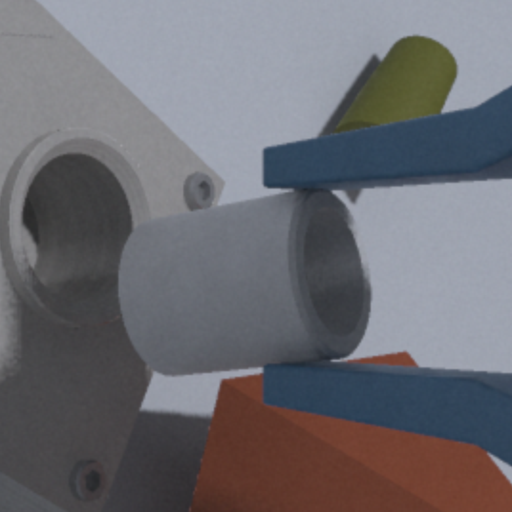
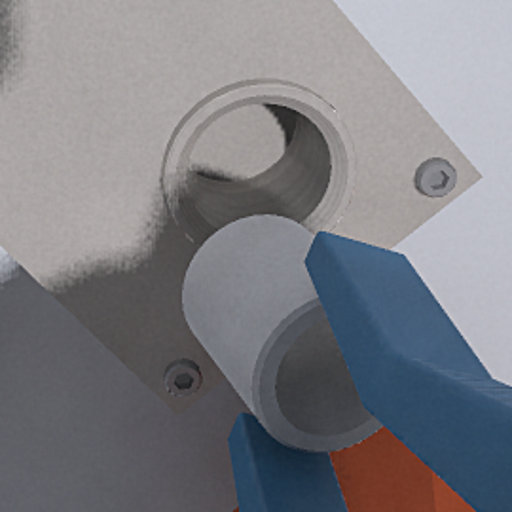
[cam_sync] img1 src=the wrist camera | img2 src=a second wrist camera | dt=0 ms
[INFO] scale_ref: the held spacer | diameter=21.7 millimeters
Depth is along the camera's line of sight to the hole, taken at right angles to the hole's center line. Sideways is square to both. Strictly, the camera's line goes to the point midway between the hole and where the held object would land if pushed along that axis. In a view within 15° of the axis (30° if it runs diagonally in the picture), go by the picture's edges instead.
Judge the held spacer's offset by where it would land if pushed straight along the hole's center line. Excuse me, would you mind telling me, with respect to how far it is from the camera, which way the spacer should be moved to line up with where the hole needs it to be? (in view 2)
Nearer the camera

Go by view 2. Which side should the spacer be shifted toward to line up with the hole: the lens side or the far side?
the lens side

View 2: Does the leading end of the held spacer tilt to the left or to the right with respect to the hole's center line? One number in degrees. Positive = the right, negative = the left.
-11.1
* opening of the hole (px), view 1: (89, 227)
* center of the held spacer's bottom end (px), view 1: (165, 297)
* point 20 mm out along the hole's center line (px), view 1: (190, 218)
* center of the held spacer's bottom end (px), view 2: (255, 286)
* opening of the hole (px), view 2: (261, 177)
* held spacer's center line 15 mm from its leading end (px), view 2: (300, 336)
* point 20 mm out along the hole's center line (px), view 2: (293, 236)
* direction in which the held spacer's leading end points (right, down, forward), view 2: [-0.24, -0.27, 0.93]
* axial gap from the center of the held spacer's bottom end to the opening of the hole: 15.7 mm
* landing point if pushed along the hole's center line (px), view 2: (234, 237)
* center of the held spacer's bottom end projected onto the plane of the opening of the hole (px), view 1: (87, 299)
